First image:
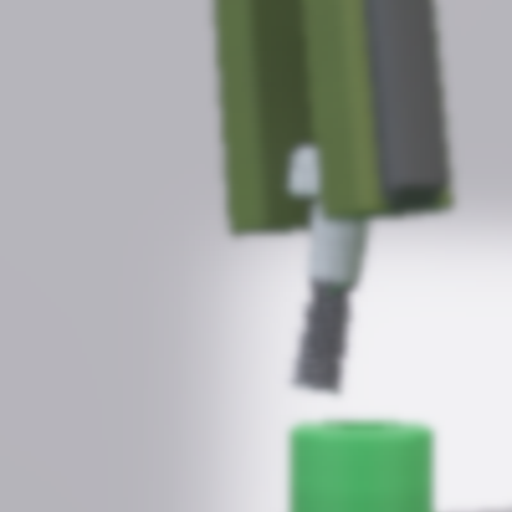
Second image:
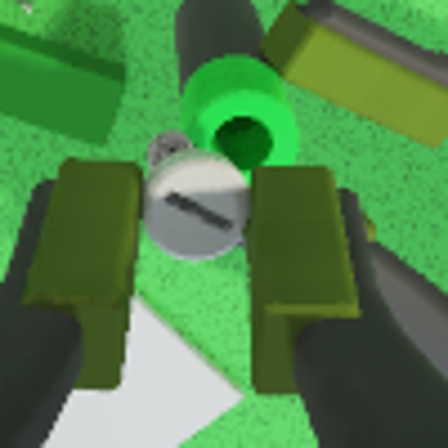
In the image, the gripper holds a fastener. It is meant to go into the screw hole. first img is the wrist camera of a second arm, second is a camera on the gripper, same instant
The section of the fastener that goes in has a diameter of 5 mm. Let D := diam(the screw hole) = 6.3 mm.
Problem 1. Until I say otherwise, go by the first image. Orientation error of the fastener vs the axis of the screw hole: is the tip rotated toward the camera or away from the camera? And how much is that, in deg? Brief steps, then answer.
If it were straight, the fastener would be seen about 85° from end-on
It's seen about 83° from end-on
Its back end leans 85 - 83 = 2° toward the camera, so its tip points away from the camera
Answer: Away, 2°
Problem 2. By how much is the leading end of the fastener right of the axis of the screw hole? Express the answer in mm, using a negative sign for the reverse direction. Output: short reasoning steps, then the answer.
Tip at (315, 390), screw hole at (362, 424)
Gap along the axis ≈ 2.1 mm
Pushed straight in, it lands at (315, 416)
Its miss has a component of 46.9 px left
Scale that way ≈ 12.5 px/mm
Offset = 46.9 / 12.5 = 3.8 mm
Answer: -3.8
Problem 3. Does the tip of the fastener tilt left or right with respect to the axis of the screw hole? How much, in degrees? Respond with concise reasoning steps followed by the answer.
Tip at (315, 390)
10 mm back along its center line: (334, 272)
If it were straight, that would be at (316, 271)
The difference has a component of 18.2 px right
At about 12.13 px/mm, that's 18.2 / 12.13 = 1.5 mm
Its back end leans asin(1.5 / 10) = 9° that way, so its tip points left
Answer: Left, 9°
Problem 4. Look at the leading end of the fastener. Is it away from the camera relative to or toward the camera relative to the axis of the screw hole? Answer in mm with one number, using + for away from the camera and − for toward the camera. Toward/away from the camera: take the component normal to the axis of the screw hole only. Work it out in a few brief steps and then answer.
The first image: tip at (315, 390), screw hole at (362, 424)
The second image: tip at (170, 153), screw hole at (242, 144)
Let g be the gap along the axis, d the offset away from the first image's camera, and s the offset to the right in the first image
s ≈ -3.8 mm
In the first image it looks 2.8 mm out along the axis: 0.99 g + 0.11 d = 2.8
In the second image it looks -7.1 mm across the axis (right is positive): -0.73 d + 0.68 s = -7.1
Solving: g = 2.1 mm, d = 6.2 mm
Answer: 6.2
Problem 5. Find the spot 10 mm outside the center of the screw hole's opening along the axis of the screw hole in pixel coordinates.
(363, 299)
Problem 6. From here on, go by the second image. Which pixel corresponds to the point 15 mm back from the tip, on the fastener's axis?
(191, 196)
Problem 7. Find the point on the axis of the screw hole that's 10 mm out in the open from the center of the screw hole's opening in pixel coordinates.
(250, 182)
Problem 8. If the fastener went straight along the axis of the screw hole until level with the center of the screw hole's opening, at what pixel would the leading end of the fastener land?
(170, 145)
